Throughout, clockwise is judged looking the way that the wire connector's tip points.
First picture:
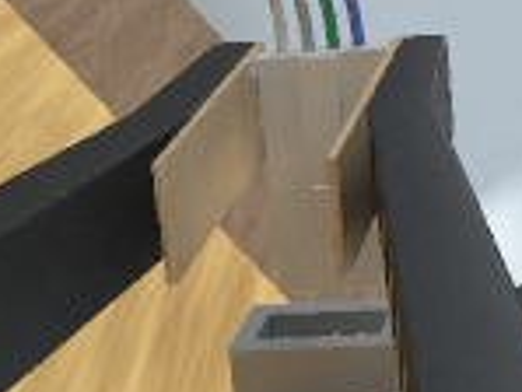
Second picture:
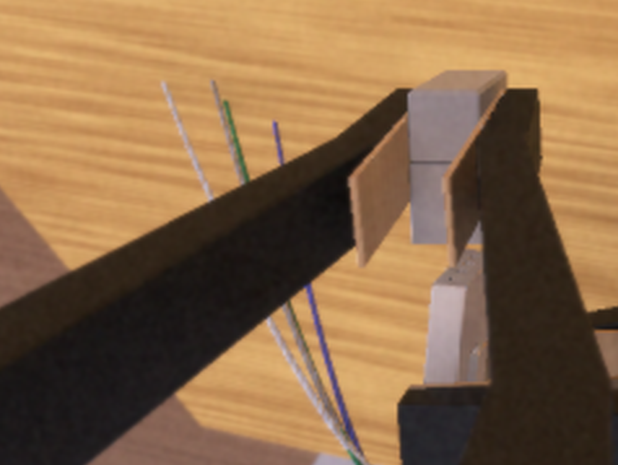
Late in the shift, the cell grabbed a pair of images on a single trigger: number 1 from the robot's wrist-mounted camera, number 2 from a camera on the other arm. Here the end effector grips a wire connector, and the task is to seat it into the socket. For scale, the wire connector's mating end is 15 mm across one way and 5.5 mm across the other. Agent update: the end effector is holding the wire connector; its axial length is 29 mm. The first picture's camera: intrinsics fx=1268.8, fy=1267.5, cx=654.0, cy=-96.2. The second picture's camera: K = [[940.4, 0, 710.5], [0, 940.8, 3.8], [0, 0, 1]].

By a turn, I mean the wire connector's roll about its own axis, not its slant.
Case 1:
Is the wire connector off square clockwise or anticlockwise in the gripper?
Anticlockwise
